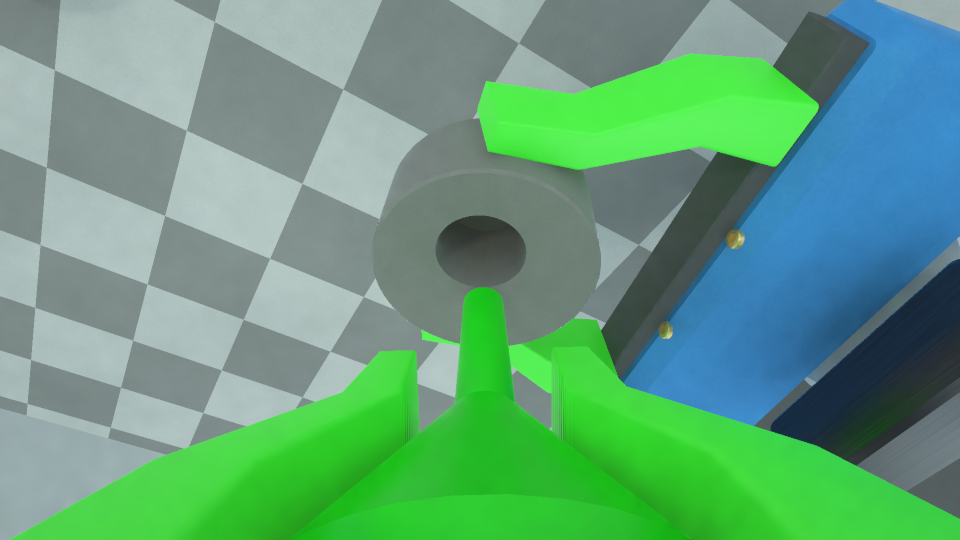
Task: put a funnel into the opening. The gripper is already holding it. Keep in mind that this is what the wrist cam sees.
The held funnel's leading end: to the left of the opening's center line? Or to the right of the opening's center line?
right
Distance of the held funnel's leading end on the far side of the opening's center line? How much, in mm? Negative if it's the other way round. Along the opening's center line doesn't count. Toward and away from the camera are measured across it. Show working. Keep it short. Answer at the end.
Tip at (483, 303), opening at (480, 253)
Gap along the axis ≈ 4.6 mm
Pushed straight in, it lands at (484, 289)
Its miss has a component of 36.1 px further from the camera
Scale that way ≈ 3.37 px/mm
Offset = 36.1 / 3.37 = 10.7 mm
Answer: 10.7
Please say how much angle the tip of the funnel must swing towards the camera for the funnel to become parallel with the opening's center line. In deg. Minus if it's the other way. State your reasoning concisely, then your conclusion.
If it were straight, the funnel would be seen about 43° from end-on
It's seen about 38° from end-on
Its tail end leans 43 - 38 = 5° nearer to the camera, so its tip points further from the camera
Answer: 5
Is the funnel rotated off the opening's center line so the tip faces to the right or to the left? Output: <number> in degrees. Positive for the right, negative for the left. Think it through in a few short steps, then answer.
Tip at (483, 303)
50 mm back along its center line: (486, 504)
If it were straight, that would be at (467, 520)
The difference has a component of 17.2 px to the right
At about 6.45 px/mm, that's 17.2 / 6.45 = 2.7 mm
Its tail end leans asin(2.7 / 50) = 3° that way, so its tip points to the left
Answer: -3
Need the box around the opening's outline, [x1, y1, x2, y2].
[435, 215, 526, 287]
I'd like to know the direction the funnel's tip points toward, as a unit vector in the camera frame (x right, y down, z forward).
[0.00, -0.56, 0.83]
